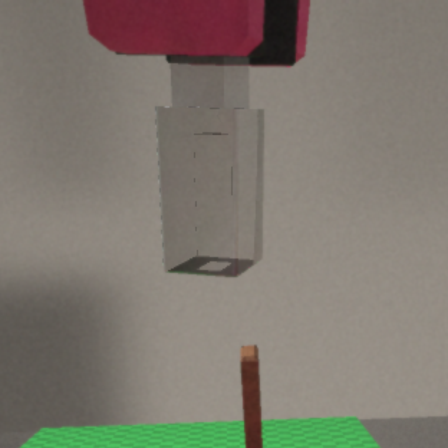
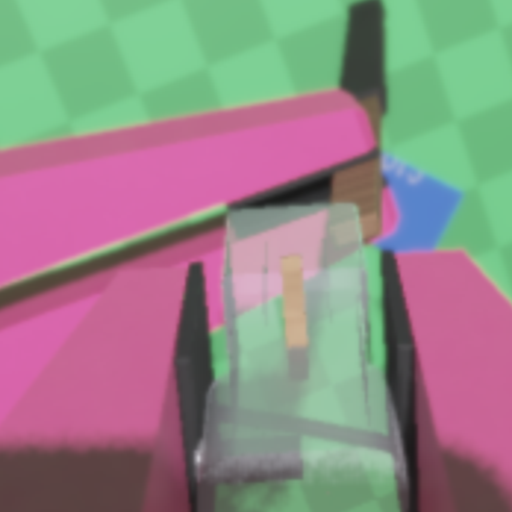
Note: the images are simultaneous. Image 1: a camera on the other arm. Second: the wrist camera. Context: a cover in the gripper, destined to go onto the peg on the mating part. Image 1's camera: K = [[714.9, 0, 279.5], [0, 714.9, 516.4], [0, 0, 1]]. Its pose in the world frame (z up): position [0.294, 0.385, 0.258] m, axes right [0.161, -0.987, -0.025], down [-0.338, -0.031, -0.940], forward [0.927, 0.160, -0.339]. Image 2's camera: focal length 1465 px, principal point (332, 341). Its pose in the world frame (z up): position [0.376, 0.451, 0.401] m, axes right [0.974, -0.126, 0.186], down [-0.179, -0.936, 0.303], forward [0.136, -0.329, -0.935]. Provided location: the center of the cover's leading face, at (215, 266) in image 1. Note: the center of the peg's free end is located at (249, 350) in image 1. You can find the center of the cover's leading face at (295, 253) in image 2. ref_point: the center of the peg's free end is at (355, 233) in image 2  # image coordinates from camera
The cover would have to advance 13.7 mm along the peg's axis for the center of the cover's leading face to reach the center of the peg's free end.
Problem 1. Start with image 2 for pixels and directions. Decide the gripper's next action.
Swing the cover's back end 4° left, pivoting on its leading end. Turn it 15° counterclockwise, as seen from its back end. Move the cover 6.1 mm right and 1.5 mm to the far side. Then push it straight on.
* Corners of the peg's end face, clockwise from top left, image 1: (241, 345), (256, 344), (256, 356), (241, 356)
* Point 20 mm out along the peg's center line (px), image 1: (241, 208)
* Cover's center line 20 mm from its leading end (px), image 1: (212, 94)
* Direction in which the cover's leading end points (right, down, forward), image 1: [-0.03, 0.87, 0.50]
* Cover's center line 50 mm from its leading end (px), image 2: (303, 497)
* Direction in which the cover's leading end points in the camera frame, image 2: [-0.03, -0.40, 0.92]
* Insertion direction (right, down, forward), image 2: [0.03, -0.37, 0.93]
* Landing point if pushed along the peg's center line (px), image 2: (301, 214)
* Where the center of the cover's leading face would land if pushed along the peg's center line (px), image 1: (222, 363)
